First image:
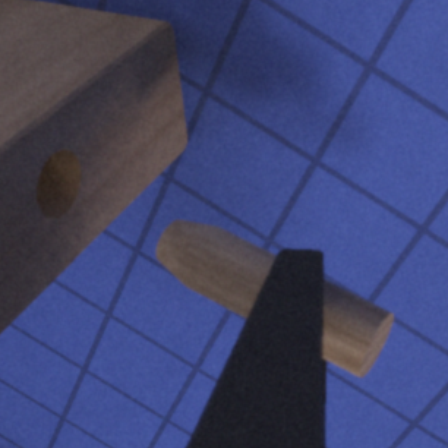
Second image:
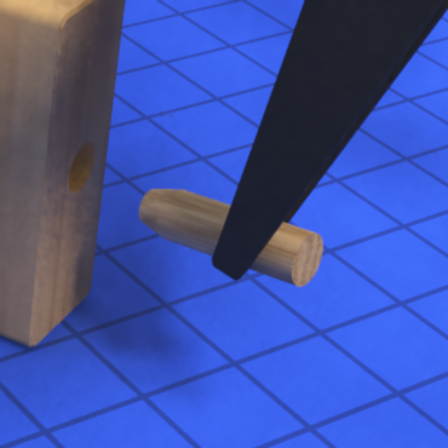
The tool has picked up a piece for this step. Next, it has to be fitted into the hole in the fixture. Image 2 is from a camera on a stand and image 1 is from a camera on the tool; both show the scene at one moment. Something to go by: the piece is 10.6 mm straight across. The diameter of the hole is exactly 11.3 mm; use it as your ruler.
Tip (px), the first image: [170, 240]
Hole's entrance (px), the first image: [59, 184]
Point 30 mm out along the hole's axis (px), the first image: [231, 220]
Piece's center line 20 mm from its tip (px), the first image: [278, 295]
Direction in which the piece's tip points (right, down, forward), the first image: [-0.89, -0.41, 0.22]
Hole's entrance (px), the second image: [81, 167]
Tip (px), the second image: [149, 206]
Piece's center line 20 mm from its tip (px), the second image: [231, 234]
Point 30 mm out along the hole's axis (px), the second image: [211, 212]
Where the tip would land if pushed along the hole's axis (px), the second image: [68, 177]
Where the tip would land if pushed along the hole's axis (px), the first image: [65, 216]

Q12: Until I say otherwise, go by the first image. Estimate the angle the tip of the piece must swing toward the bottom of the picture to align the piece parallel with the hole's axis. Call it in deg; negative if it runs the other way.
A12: +13

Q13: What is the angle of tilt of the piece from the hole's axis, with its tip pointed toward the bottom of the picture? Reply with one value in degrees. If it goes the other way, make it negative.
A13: -13

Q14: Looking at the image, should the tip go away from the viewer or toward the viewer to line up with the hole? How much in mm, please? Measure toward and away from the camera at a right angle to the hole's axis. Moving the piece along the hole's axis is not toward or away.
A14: 3.6 mm toward

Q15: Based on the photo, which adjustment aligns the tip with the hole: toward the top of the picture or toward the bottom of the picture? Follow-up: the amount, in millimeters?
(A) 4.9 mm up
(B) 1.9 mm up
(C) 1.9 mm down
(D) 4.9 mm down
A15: A

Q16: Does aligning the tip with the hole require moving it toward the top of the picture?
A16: Yes
